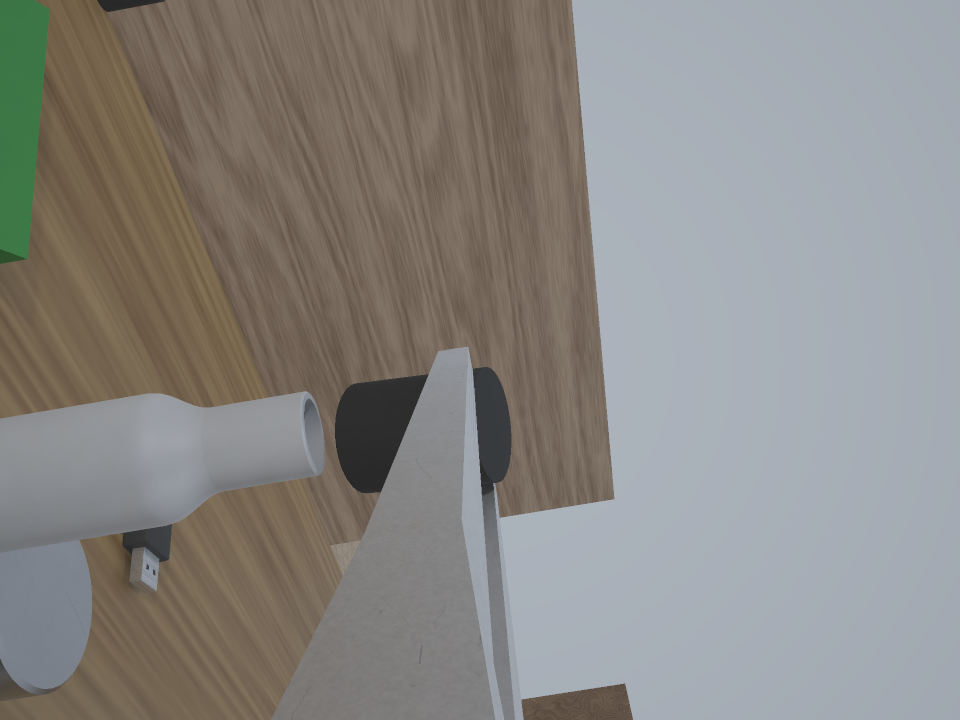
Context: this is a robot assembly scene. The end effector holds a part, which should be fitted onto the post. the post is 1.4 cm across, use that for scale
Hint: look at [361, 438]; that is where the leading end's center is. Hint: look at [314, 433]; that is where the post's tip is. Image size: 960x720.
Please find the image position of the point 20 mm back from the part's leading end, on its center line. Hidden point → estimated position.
[471, 426]
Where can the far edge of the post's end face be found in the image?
[323, 431]
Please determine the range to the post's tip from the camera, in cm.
15.1 cm
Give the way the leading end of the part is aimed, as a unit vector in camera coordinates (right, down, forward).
[-0.94, 0.12, 0.33]
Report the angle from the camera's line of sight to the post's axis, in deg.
77 deg
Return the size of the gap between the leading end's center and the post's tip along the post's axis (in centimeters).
0.68 cm
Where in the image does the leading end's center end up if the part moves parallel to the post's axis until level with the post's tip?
[321, 444]
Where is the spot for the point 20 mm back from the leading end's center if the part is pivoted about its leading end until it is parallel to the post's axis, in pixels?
[477, 418]
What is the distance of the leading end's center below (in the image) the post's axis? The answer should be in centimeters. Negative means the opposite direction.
0.21
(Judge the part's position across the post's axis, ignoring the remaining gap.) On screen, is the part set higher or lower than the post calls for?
lower
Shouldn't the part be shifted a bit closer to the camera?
Yes
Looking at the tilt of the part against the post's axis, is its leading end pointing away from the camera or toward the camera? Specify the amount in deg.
away, 17 deg
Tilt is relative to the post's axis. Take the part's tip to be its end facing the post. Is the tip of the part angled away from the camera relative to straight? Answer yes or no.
yes
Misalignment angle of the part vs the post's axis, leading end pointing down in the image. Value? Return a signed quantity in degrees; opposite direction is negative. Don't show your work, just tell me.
-3
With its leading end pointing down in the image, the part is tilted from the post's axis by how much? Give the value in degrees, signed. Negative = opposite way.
-3
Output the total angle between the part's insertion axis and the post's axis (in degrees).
17 deg
